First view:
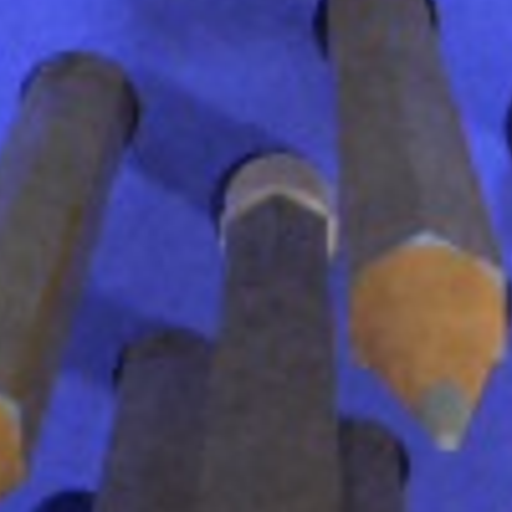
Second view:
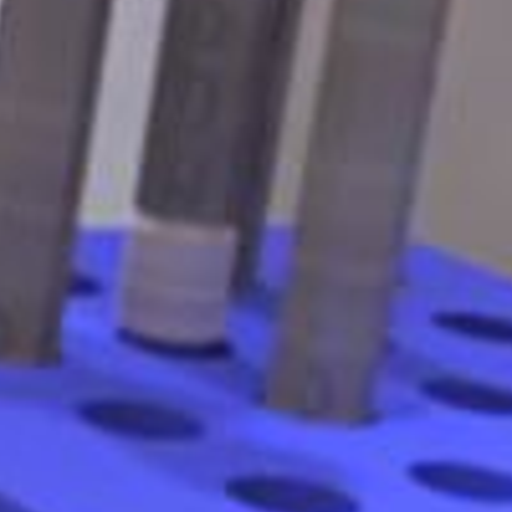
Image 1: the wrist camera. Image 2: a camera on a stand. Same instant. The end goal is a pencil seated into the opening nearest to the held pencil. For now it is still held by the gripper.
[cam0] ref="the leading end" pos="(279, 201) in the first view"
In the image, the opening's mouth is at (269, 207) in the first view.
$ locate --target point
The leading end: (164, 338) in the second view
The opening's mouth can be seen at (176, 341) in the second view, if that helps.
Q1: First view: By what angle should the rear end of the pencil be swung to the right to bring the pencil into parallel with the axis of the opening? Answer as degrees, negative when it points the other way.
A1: 0
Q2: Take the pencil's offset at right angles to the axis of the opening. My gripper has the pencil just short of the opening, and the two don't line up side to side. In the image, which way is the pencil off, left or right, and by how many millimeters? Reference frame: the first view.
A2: Right, 0.7 mm
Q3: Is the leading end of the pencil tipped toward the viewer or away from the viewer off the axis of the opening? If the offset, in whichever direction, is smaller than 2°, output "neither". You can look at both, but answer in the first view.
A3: neither
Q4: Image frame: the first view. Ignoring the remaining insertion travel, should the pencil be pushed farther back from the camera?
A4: Yes.
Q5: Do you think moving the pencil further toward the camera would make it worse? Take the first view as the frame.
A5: Yes
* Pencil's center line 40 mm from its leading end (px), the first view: (272, 447)
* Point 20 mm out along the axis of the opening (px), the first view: (265, 311)
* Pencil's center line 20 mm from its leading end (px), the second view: (210, 69)
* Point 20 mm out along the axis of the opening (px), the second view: (222, 72)
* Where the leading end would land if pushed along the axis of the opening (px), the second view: (164, 340)
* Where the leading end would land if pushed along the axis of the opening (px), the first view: (279, 200)
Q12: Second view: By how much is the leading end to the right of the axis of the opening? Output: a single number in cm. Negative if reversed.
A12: -0.09
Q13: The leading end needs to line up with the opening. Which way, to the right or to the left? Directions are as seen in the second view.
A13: Right
